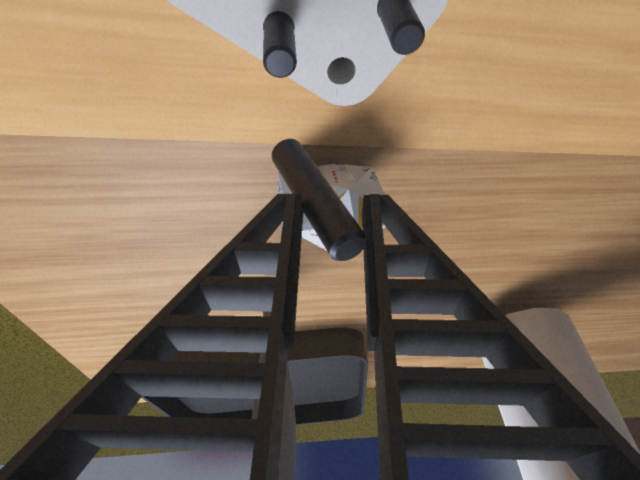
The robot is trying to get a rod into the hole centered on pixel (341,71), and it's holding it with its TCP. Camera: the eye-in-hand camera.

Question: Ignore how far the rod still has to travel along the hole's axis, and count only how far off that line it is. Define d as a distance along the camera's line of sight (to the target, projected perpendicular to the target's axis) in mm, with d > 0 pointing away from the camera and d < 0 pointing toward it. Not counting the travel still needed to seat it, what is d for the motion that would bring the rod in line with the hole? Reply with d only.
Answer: -1

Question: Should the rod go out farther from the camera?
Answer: No

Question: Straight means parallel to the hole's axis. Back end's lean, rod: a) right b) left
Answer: a

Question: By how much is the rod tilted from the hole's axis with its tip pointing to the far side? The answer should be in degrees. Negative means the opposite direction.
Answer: 1

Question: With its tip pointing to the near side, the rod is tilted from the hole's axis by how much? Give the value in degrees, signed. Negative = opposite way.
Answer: -1

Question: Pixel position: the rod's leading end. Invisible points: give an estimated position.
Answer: (285, 151)

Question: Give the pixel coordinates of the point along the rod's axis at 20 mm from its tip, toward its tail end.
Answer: (322, 206)

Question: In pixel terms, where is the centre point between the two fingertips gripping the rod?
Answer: (332, 204)

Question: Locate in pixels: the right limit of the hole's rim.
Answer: (355, 69)

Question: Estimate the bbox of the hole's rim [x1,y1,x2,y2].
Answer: [327, 57, 355, 84]

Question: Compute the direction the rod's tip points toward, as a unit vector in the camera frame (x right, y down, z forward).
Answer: [-0.41, -0.68, 0.60]

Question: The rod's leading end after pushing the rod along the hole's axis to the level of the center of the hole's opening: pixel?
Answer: (283, 81)

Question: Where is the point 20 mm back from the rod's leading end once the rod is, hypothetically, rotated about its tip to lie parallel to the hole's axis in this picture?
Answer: (288, 216)

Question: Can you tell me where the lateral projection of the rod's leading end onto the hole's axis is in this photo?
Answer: (356, 139)
